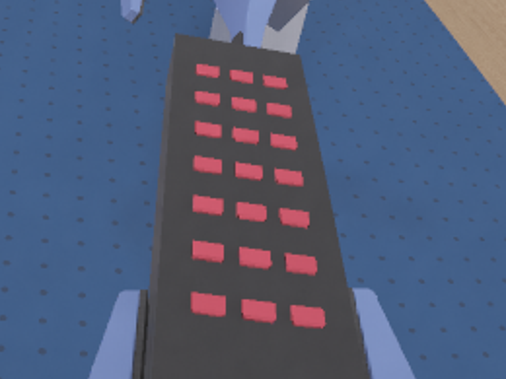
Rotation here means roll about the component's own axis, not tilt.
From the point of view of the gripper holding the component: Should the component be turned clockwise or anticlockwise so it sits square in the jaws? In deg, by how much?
anticlockwise, 11°

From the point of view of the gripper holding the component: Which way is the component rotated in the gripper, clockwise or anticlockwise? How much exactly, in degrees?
clockwise, 11°

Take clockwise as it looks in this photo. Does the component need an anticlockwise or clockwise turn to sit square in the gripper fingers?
anticlockwise
